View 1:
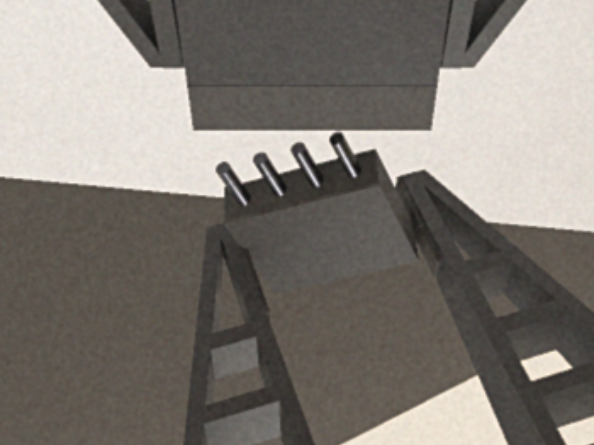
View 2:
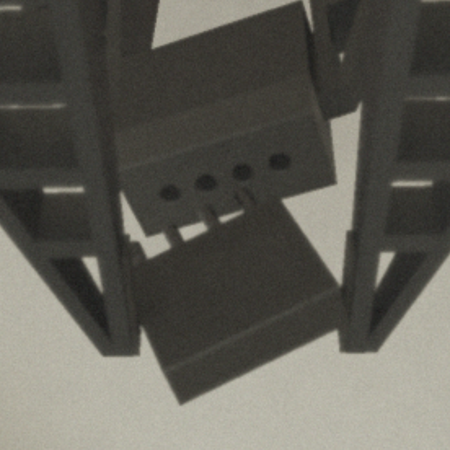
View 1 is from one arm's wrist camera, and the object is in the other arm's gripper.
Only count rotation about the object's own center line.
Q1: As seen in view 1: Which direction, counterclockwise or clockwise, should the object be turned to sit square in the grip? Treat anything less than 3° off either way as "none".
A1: counterclockwise
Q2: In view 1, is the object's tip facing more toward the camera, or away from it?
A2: toward
